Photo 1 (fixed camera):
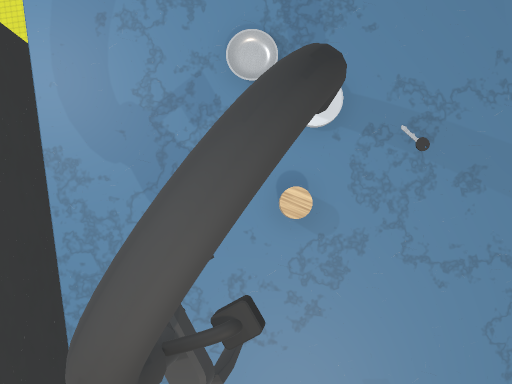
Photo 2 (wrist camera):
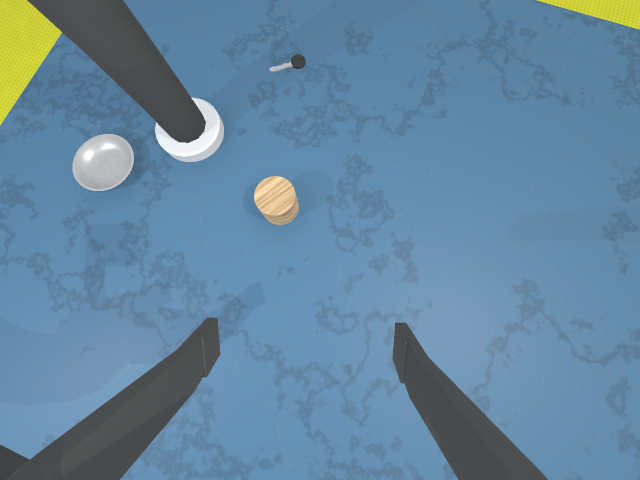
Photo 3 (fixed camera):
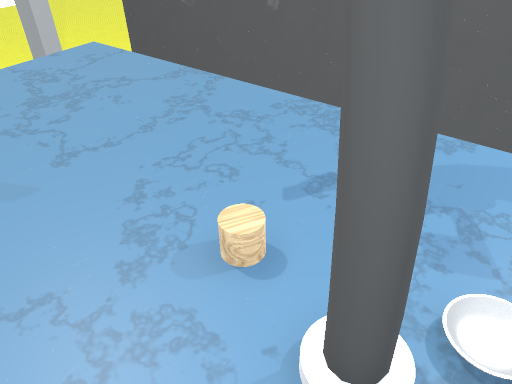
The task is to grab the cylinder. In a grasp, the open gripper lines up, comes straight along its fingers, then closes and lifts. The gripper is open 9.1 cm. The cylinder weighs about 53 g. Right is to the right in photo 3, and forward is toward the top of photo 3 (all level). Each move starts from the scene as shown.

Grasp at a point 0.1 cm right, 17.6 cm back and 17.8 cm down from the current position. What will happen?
It slips out as the fingers close.

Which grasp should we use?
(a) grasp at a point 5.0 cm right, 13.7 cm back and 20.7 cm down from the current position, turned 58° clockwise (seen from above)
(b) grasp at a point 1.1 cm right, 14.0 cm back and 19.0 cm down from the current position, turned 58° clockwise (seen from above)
(b)

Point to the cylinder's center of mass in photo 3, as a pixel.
(242, 234)

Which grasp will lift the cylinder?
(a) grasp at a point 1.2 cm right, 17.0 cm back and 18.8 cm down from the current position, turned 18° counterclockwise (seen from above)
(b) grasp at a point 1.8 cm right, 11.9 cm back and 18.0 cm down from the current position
(a)

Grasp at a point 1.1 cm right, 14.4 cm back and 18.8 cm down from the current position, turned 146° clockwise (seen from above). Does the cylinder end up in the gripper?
Yes

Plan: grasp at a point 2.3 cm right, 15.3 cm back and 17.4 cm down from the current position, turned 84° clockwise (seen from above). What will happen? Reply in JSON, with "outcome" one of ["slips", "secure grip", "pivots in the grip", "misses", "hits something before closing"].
{"outcome": "slips"}

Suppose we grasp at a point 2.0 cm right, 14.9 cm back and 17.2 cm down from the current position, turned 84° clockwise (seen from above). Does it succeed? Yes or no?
No

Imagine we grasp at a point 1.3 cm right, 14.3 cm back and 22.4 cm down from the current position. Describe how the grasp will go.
A finger hits the table on the way in.

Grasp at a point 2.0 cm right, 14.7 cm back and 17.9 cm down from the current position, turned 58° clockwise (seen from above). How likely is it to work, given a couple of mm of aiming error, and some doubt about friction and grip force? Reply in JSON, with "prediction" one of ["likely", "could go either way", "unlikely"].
{"prediction": "could go either way"}

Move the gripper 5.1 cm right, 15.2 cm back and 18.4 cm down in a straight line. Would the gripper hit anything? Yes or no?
Yes
